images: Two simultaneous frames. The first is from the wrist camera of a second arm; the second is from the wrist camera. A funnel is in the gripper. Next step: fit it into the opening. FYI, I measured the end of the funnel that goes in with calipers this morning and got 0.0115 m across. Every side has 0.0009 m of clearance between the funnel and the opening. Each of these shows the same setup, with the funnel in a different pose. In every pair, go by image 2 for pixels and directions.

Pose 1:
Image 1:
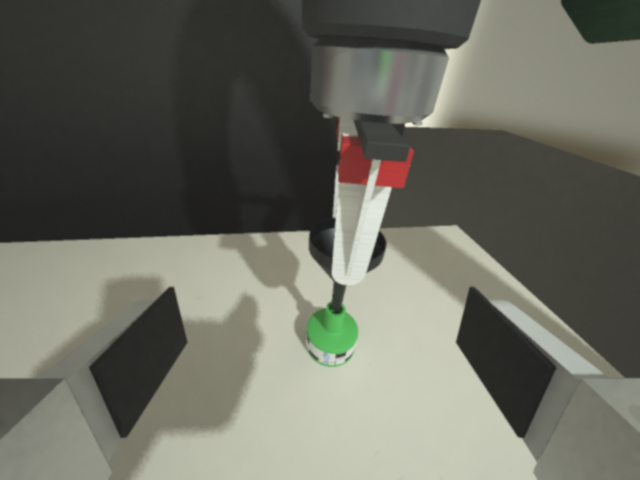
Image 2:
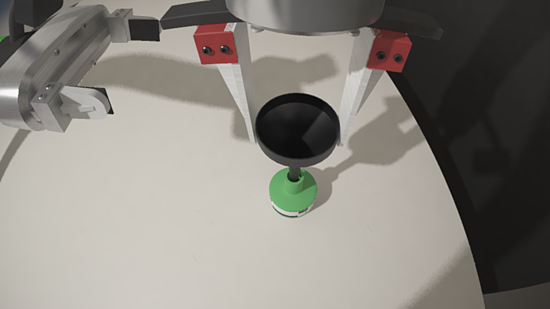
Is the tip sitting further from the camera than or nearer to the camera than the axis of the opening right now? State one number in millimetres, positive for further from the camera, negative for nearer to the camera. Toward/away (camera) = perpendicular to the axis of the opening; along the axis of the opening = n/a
0.0
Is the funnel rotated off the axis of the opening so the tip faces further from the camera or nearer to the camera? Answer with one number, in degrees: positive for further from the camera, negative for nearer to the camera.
0
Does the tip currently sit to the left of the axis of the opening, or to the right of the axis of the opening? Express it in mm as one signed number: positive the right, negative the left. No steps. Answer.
0.0

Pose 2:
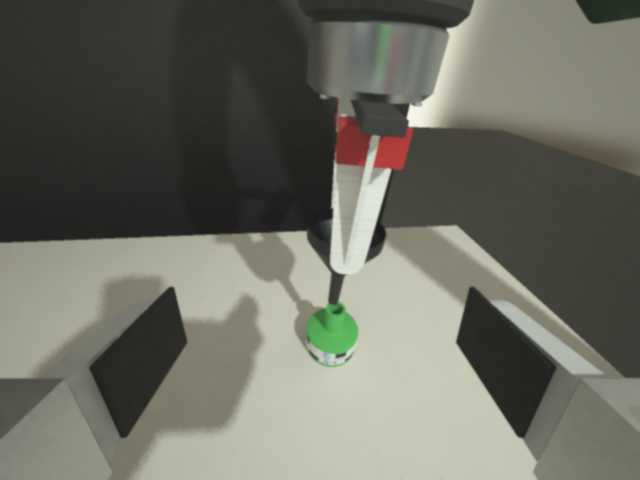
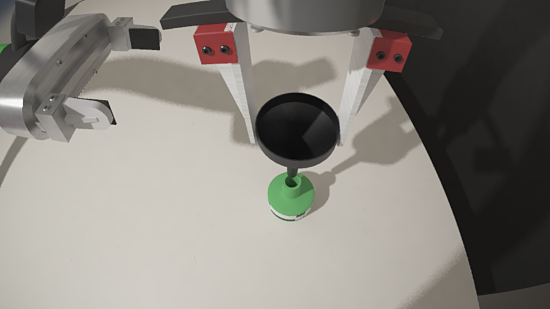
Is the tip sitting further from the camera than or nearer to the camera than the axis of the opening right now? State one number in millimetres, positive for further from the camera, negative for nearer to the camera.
+3.6
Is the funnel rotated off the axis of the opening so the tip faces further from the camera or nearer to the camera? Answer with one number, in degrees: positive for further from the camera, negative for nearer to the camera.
+2

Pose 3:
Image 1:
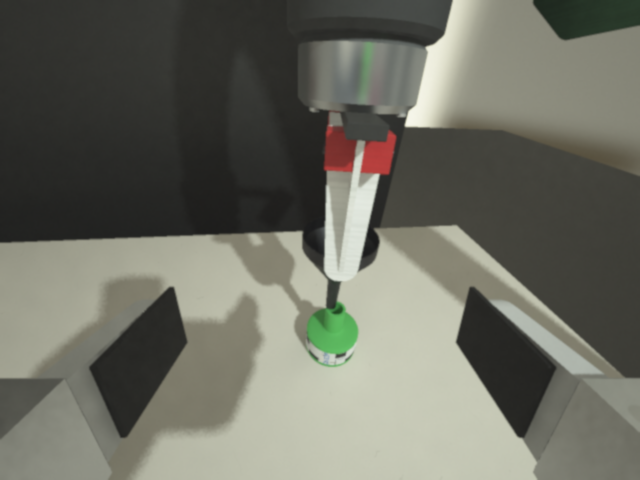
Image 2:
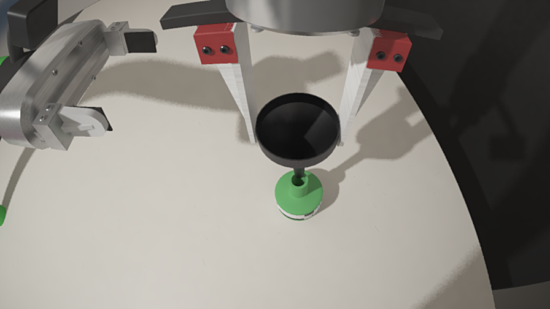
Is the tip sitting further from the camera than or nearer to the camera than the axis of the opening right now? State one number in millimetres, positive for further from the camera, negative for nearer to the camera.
+4.8
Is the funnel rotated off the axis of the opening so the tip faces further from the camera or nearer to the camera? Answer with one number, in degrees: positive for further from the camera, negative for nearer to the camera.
0
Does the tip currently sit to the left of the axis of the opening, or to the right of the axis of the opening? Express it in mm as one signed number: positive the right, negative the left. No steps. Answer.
+1.0

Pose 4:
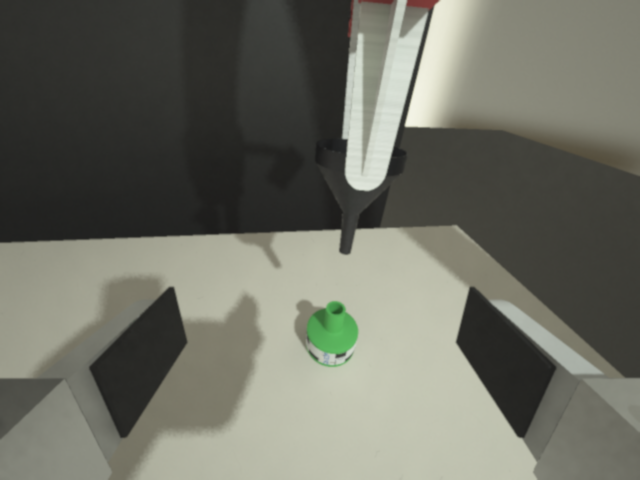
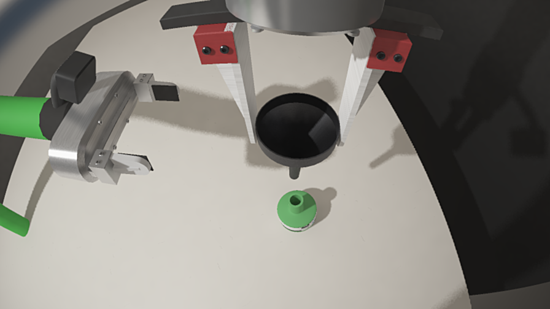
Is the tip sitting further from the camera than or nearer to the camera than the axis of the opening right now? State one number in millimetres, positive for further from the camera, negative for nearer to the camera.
-0.4
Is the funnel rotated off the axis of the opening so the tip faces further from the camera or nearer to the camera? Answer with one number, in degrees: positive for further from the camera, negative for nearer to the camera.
+1
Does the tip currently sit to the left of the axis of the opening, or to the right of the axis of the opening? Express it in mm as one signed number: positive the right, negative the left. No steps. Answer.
+2.3

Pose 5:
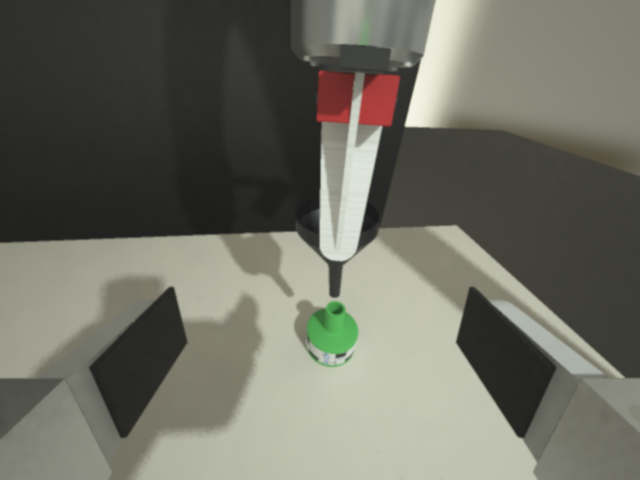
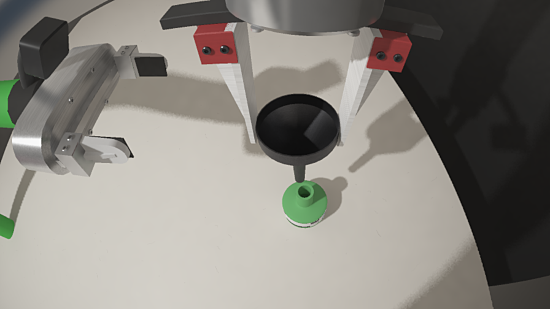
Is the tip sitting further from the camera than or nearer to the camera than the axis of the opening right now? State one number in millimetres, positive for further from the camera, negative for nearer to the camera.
+3.8
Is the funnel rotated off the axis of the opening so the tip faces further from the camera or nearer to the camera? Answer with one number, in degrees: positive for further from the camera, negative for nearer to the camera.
-5
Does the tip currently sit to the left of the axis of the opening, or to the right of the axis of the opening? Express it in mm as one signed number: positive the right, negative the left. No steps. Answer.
-4.1

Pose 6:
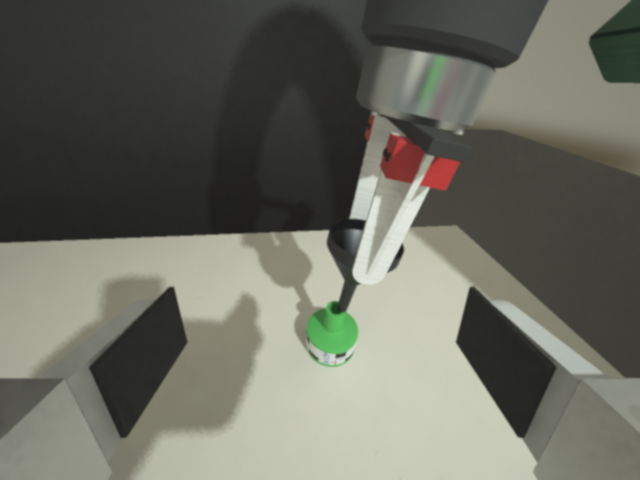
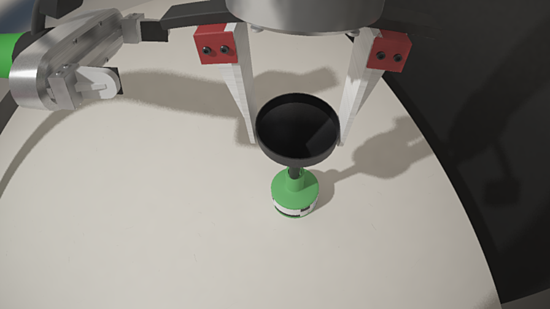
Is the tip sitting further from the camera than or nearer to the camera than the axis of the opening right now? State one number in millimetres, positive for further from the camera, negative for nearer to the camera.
-5.2
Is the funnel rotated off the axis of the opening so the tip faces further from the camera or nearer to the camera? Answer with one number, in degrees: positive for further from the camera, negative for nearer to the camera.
+7
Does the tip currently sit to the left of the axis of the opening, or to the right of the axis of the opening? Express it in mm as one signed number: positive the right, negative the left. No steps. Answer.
-0.7
